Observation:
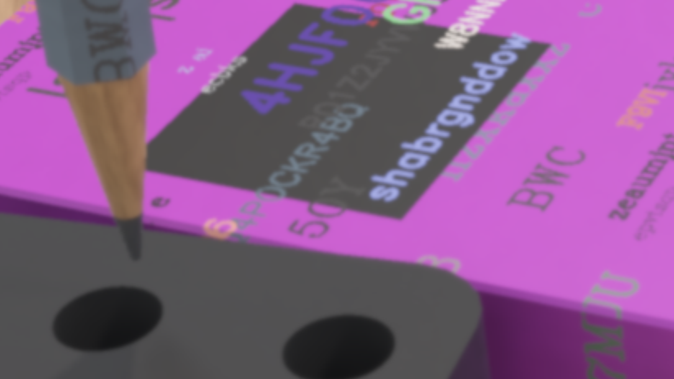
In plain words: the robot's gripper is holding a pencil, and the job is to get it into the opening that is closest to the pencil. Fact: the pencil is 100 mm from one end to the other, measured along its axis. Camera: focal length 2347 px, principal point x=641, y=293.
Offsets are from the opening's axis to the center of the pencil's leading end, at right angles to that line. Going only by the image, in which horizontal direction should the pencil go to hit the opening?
Leftward
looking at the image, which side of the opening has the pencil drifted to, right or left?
right
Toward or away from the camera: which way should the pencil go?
Toward the camera
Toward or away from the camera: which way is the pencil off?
Away from the camera
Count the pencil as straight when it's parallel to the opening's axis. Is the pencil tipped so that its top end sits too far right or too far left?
right
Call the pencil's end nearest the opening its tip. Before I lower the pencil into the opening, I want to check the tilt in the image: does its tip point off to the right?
No
